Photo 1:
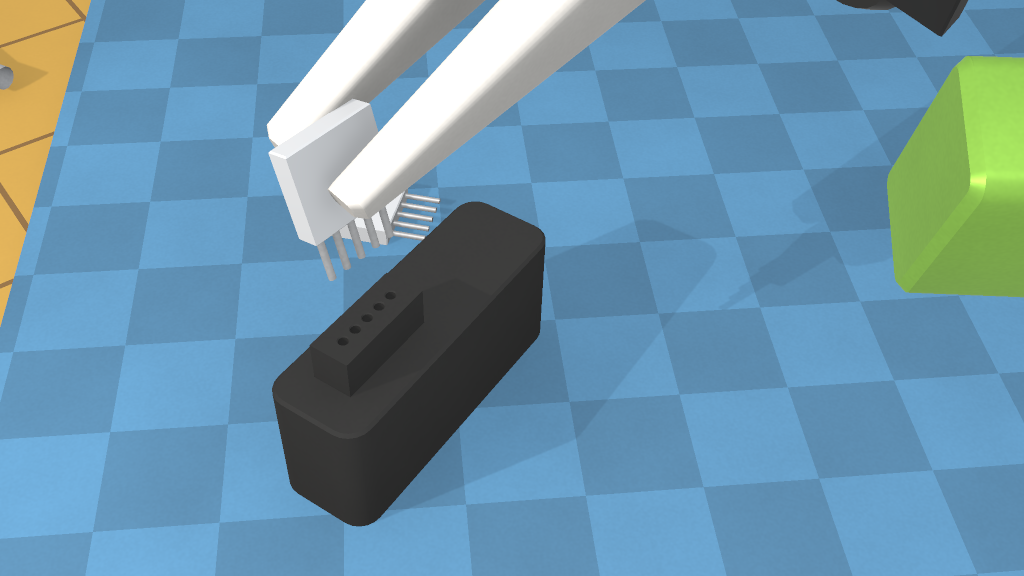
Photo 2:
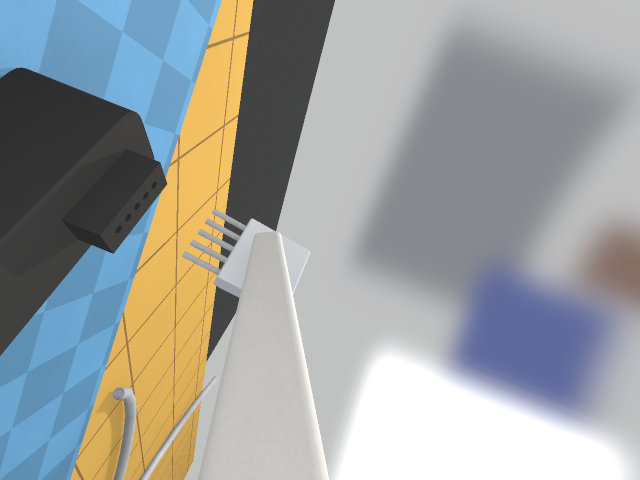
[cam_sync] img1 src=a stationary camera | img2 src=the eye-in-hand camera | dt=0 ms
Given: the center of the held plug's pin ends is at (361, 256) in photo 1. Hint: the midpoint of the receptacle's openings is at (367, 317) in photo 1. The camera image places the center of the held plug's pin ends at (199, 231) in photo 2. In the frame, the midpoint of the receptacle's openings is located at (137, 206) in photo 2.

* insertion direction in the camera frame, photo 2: [-0.93, -0.37, 0.02]
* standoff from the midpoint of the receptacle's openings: 16 mm
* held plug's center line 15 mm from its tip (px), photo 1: (338, 184)
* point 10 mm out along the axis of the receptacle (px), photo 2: (176, 222)
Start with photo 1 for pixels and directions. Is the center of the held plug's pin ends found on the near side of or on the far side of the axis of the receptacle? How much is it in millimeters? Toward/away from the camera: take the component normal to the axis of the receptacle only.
0 mm
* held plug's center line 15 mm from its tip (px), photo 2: (255, 261)
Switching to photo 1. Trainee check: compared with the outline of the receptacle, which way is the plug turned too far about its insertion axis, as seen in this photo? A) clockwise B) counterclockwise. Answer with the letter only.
A
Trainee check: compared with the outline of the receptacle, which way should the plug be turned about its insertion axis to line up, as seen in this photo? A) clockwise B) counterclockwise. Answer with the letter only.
B
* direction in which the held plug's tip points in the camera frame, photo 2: [-0.85, -0.49, -0.20]
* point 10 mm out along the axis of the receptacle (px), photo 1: (363, 279)
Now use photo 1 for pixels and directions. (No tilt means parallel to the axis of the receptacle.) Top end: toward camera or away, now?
away
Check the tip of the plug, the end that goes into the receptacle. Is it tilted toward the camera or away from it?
Toward the camera
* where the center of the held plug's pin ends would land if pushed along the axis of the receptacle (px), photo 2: (137, 206)
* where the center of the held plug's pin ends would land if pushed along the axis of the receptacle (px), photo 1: (367, 317)
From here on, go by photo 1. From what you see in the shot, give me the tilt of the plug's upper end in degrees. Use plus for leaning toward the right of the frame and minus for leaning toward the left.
-10°
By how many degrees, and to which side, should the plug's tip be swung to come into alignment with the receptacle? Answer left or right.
10 degrees, left
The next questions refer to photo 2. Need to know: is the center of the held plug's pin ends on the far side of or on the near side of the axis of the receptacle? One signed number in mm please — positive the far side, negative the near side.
0
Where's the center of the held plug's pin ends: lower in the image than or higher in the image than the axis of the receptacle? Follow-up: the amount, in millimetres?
0 mm
